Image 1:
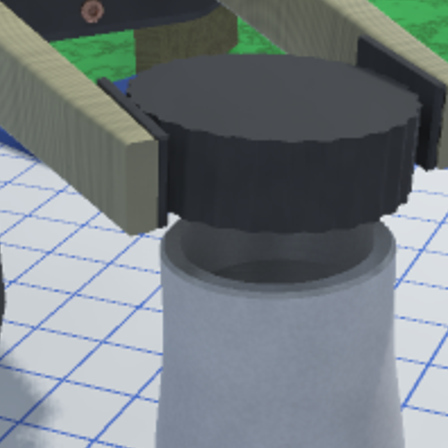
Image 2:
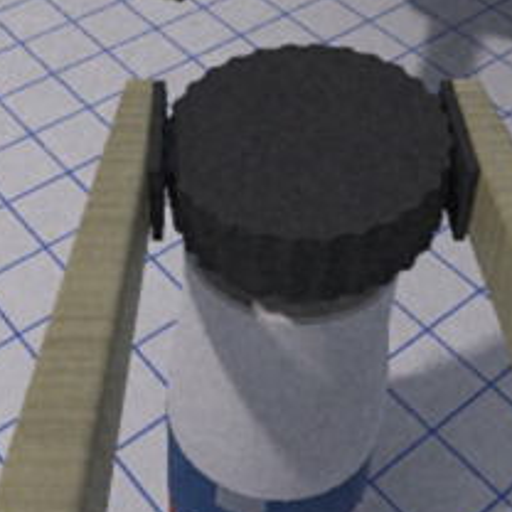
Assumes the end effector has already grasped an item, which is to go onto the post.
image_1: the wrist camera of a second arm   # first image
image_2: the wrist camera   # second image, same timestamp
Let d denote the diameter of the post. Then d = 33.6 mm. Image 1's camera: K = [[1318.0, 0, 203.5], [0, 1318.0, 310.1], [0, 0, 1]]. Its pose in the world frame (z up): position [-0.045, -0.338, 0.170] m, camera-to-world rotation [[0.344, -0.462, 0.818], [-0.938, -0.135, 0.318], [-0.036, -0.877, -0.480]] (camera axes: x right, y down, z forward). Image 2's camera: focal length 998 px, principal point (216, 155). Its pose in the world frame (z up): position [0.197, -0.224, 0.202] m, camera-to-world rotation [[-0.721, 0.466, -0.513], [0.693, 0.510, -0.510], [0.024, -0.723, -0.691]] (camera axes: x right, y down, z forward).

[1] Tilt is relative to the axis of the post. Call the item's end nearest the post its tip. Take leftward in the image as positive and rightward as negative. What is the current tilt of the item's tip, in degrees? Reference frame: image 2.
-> -5°
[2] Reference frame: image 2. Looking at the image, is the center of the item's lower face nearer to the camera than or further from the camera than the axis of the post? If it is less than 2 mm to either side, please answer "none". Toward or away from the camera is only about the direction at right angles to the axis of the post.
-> none
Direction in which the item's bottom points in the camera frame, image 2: [0.06, 0.72, 0.69]
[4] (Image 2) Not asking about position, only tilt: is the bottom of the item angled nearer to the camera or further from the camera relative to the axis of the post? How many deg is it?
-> Further, 1°
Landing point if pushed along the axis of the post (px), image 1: (268, 238)
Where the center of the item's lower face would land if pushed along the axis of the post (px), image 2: (300, 236)
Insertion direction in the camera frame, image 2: [-0.02, 0.72, 0.69]
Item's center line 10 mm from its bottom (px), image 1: (272, 108)
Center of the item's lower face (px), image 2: (305, 193)
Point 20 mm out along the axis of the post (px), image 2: (304, 135)
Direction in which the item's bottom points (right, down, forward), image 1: [-0.04, 0.89, 0.45]
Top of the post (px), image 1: (277, 239)
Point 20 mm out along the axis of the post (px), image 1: (275, 104)
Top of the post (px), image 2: (293, 232)
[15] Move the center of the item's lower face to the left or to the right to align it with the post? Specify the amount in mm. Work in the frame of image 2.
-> Left, 1.1 mm
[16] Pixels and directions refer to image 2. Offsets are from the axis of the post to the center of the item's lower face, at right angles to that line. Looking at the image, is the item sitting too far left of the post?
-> No
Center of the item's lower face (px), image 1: (267, 177)
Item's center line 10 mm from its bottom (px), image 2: (305, 143)
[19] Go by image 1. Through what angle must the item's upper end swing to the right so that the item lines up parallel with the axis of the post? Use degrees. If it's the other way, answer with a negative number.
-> -4
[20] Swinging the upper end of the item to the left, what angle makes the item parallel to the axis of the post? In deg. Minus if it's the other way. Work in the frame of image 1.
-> 4
